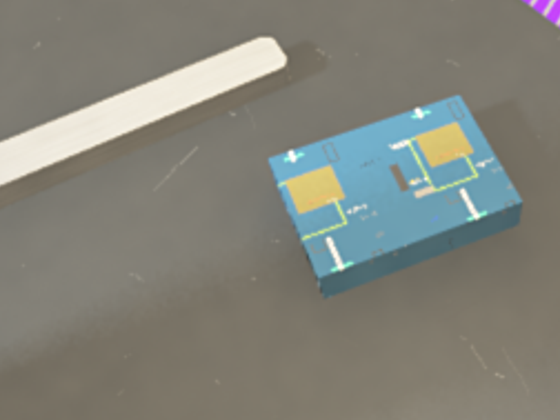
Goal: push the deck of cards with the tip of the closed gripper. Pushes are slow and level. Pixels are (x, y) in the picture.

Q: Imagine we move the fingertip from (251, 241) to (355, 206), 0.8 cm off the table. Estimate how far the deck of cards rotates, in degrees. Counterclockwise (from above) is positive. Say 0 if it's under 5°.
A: 0
